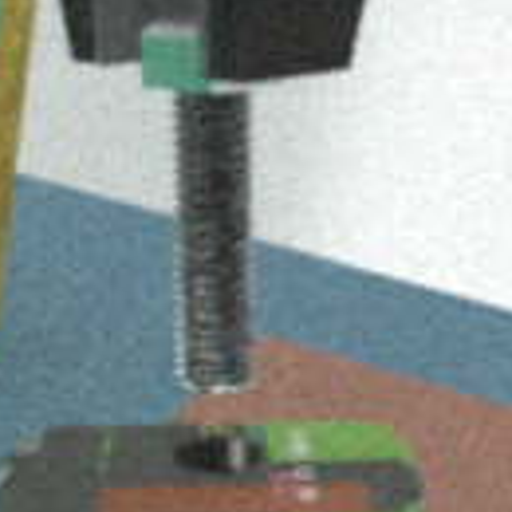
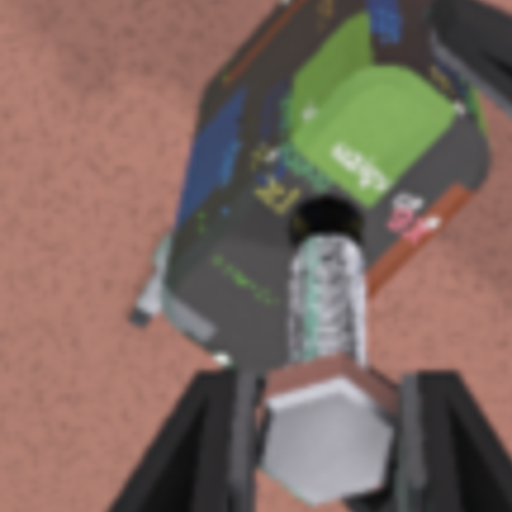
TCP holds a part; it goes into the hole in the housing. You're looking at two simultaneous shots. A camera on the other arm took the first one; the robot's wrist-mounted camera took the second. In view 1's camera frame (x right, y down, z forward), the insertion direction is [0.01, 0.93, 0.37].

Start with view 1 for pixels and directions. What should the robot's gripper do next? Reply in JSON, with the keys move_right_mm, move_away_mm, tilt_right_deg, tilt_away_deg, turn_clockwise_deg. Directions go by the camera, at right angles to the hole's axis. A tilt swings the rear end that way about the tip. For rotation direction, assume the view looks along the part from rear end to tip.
{"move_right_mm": 0.0, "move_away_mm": 0.2, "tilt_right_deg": 0, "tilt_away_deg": 0, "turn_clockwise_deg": 0}
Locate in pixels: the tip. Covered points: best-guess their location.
[216, 381]
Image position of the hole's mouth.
[217, 455]
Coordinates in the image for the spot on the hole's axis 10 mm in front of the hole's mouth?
[215, 364]
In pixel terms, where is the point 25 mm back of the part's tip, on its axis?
[212, 131]
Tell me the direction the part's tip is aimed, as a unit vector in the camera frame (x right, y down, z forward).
[0.01, 0.93, 0.37]
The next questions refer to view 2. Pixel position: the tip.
[327, 264]
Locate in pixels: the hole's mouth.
[326, 230]
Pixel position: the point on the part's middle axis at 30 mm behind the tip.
[327, 418]
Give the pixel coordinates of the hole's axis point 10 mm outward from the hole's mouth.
[326, 271]
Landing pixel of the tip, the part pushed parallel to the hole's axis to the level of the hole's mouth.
[327, 230]
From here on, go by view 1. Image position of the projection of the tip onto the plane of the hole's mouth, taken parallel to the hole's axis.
[217, 455]
